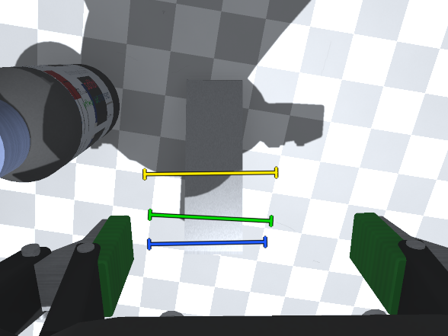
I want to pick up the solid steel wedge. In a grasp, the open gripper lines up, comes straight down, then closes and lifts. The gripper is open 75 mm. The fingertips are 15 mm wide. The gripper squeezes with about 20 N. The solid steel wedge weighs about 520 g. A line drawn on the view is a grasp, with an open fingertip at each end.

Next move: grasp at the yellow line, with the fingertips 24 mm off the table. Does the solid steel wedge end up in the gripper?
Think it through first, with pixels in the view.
Open fingertips: [144, 174] and [276, 172]
Way in: clear.
The fingers overlap it by 3 mm from their tips.
Width at the pads: 32 mm
Once gripped, the pads press on it head-on.
Weight: about 520 g
Center of mass: [213, 183], 5 mm horizontally from the middle of where it's gripped
The pads can hold that.
Answer: Yes
